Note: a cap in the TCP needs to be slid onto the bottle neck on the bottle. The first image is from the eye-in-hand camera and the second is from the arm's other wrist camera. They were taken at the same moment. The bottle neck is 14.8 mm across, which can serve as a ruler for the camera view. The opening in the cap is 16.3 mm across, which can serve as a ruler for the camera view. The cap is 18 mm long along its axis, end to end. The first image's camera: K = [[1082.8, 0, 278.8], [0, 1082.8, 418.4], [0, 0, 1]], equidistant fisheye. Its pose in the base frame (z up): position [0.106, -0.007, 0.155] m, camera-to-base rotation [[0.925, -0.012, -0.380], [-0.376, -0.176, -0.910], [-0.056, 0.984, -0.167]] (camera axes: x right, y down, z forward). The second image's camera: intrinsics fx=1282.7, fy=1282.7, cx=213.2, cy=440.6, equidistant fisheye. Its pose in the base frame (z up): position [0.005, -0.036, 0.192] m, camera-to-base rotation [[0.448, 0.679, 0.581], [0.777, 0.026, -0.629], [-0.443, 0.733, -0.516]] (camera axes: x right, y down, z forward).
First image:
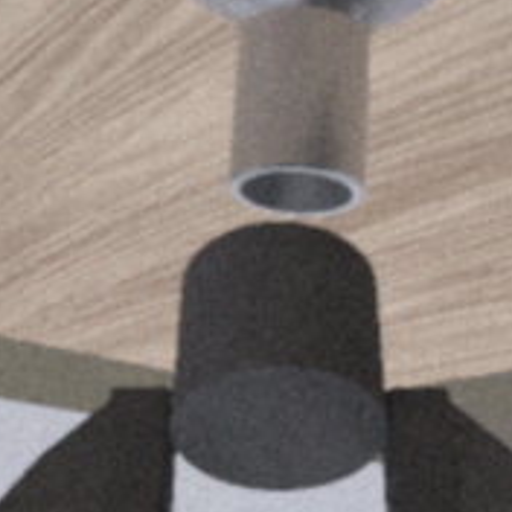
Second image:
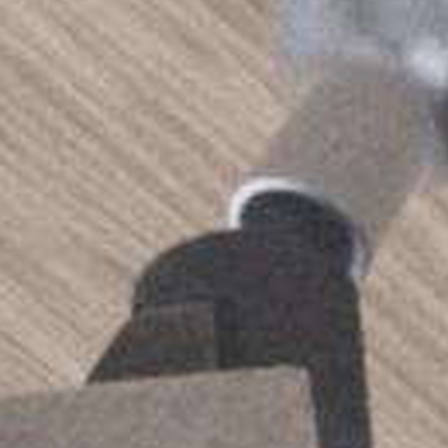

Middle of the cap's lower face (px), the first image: (279, 289)
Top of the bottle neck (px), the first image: (296, 193)
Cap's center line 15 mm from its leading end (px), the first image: (279, 406)
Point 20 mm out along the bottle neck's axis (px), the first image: (285, 376)
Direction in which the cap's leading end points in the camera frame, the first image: [0.00, -0.81, 0.58]
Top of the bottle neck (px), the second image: (296, 238)
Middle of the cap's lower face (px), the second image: (245, 306)
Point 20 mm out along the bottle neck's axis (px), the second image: (201, 388)
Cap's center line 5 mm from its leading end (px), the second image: (246, 349)
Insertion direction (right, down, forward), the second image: [0.44, -0.73, 0.52]
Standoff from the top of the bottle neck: 10.8 mm
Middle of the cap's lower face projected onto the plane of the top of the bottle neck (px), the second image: (294, 229)
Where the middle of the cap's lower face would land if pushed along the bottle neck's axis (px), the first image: (284, 192)
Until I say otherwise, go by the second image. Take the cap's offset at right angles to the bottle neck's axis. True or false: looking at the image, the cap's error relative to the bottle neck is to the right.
False
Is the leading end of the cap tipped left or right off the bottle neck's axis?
Left
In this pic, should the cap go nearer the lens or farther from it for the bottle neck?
Farther
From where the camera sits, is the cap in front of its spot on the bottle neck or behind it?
in front
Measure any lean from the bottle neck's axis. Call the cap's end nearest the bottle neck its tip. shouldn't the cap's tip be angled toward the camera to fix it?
yes
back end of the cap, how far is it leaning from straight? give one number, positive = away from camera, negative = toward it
-10.0°
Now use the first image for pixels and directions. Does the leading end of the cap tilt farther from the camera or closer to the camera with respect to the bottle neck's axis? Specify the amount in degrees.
Farther, 26.2°
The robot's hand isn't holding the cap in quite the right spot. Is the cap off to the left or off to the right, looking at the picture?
It's off to the left.
